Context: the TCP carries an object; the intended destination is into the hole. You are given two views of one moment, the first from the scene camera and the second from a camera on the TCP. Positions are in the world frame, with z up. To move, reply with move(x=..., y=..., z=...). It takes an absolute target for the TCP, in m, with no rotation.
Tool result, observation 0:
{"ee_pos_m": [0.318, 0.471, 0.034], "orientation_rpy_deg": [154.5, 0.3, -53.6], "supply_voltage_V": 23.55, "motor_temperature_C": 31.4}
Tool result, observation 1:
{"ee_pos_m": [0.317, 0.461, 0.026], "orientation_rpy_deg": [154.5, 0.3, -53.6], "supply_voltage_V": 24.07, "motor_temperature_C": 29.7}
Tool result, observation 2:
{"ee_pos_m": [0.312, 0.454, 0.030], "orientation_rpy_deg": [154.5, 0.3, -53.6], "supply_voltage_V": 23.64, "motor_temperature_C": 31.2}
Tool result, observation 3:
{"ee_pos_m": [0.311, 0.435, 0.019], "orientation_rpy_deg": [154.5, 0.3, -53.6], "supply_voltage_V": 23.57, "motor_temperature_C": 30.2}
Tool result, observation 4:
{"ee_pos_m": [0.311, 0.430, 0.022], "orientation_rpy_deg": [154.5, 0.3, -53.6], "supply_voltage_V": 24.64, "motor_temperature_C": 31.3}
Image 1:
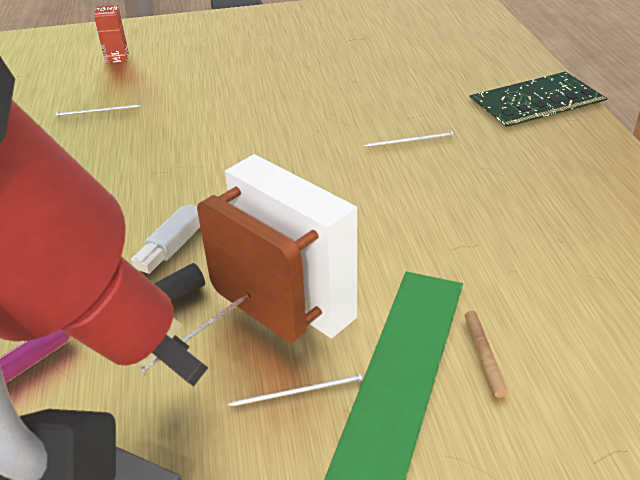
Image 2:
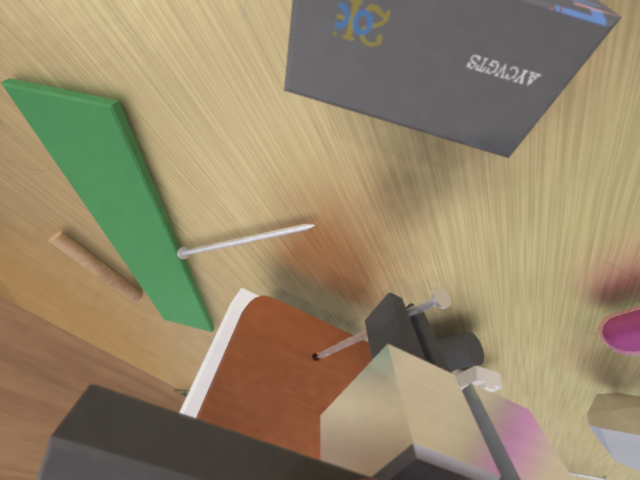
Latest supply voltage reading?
24.64 V
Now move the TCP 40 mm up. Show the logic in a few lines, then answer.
Now at [0.311, 0.430, 0.022]
Move by [0.000, 0.000, 0.040]
x: 0.311 + 0.000 = 0.311
y: 0.430 + 0.000 = 0.430
z: 0.022 + 0.040 = 0.062
Final answer: move(x=0.311, y=0.430, z=0.062)
